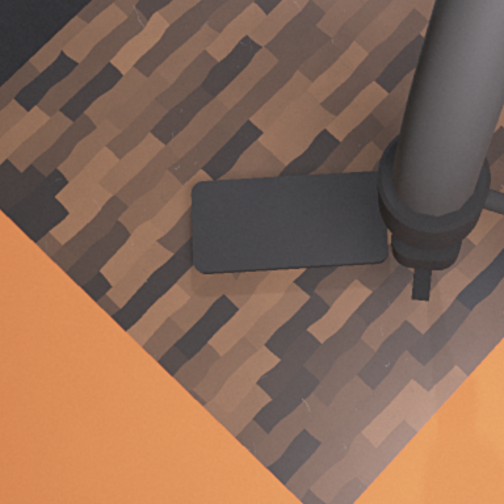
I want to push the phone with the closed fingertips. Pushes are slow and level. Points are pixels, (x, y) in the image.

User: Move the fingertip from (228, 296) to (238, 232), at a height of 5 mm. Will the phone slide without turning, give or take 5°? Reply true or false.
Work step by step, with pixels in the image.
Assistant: In the image, it goes mostly up.
The center of mass is at (289, 222).
The push's line passes left of the center of mass.
Pushing up, left of the center of mass, turns it clockwise.
Answer: false
